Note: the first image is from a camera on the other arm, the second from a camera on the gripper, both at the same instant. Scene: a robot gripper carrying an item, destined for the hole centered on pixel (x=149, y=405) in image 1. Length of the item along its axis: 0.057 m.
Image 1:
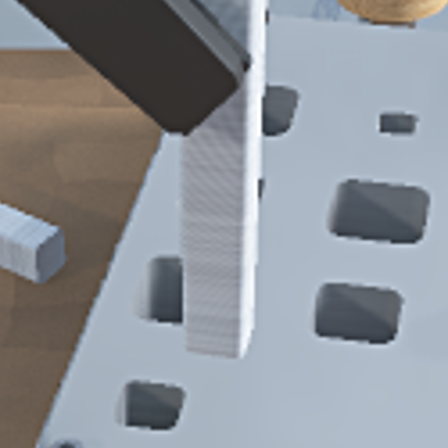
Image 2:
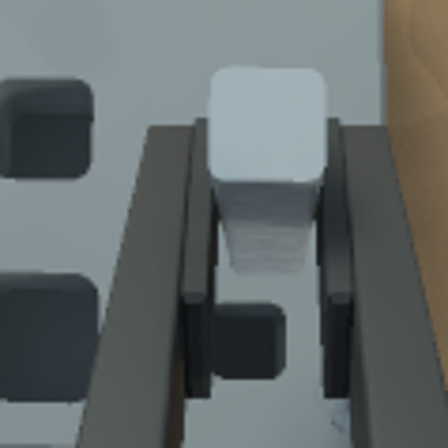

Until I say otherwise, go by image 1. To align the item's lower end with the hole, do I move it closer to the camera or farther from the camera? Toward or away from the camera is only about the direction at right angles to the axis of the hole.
Farther
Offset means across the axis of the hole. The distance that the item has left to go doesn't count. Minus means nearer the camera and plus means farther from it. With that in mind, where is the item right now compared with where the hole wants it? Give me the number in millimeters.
-4 mm
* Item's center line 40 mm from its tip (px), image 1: (222, 52)
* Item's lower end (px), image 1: (217, 336)
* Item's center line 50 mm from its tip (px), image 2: (267, 145)
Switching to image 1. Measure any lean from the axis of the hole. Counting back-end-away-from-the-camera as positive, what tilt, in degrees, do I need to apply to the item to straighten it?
-2.7 degrees
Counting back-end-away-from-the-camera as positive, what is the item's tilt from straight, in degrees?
2.7 degrees
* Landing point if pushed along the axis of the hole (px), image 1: (217, 423)
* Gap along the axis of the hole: 16 mm
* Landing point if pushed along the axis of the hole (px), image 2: (261, 257)
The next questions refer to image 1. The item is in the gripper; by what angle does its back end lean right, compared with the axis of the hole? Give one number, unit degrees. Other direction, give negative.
0.5
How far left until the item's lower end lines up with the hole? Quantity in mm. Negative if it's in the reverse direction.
10
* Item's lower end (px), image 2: (267, 238)
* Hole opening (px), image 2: (247, 340)
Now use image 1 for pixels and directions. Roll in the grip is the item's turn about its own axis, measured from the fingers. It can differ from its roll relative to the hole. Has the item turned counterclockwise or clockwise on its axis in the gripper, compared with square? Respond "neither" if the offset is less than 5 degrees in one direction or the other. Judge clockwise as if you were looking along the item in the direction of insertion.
neither
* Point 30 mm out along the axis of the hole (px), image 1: (141, 235)
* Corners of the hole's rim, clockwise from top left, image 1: (125, 379), (188, 387), (174, 432), (109, 423)
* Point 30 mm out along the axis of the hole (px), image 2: (256, 319)
